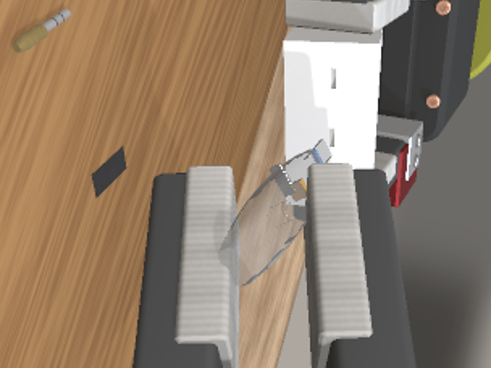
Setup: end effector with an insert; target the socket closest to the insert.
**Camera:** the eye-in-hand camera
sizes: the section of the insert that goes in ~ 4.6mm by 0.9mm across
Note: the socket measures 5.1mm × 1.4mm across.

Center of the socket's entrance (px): (331, 137)
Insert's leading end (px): (326, 147)
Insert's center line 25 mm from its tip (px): (295, 188)
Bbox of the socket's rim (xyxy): [328, 128, 334, 147]
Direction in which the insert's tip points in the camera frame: [0.30, -0.38, 0.87]
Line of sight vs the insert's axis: 23.8°
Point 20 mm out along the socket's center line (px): (321, 172)
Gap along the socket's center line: 11.8 mm

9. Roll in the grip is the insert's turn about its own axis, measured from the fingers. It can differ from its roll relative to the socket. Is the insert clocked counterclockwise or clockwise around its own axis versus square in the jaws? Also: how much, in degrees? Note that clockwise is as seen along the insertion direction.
Counterclockwise, 30.2°

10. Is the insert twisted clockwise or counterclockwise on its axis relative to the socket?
Counterclockwise

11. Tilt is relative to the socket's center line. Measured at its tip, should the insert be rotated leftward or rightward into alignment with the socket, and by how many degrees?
Leftward, 8.2°

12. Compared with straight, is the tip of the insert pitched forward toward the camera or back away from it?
The tip is pitched back away from the camera.

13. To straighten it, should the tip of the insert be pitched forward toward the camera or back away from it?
The tip should be pitched forward toward the camera.

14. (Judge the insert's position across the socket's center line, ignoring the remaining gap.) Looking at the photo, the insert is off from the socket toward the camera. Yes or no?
Yes

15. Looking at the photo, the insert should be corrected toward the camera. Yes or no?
No
